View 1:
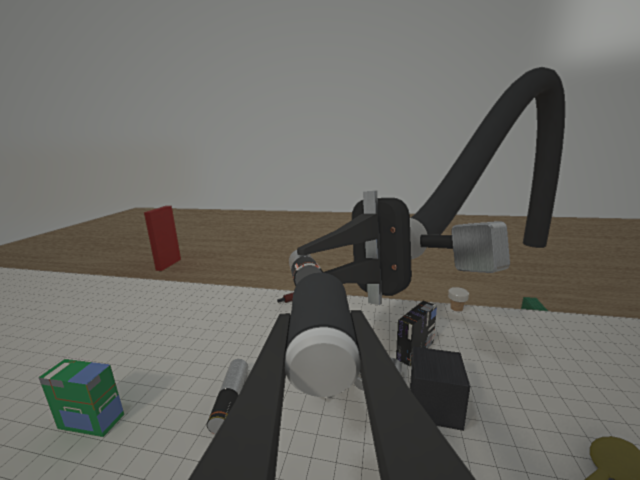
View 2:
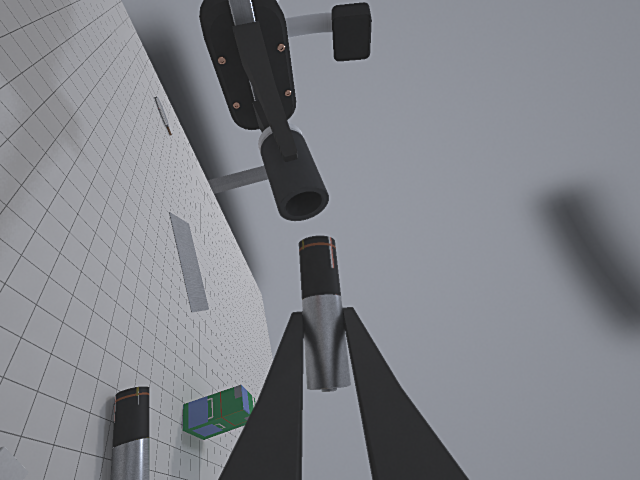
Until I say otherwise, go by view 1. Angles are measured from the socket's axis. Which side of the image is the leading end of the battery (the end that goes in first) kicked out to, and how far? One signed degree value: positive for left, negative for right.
-7°

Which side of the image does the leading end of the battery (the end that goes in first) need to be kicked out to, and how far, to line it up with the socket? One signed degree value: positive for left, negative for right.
7°

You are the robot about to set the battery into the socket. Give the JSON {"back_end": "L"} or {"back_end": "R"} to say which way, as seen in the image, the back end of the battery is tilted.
{"back_end": "L"}

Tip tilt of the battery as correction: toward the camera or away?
As correction, the tip should be tilted 14° away from the camera.

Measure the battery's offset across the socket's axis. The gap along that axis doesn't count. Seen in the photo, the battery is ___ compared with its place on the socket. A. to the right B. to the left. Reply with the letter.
B

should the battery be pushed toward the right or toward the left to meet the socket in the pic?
toward the right
